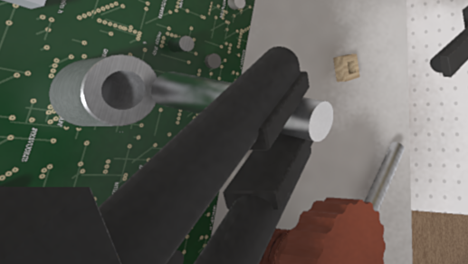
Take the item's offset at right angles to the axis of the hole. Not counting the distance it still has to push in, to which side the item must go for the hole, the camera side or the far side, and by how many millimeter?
To the camera side, 12.0 mm.
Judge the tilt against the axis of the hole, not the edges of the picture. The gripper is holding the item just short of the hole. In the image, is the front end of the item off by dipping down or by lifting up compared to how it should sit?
up
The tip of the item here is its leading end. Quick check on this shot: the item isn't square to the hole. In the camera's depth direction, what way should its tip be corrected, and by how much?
Away from the camera, 4.1°
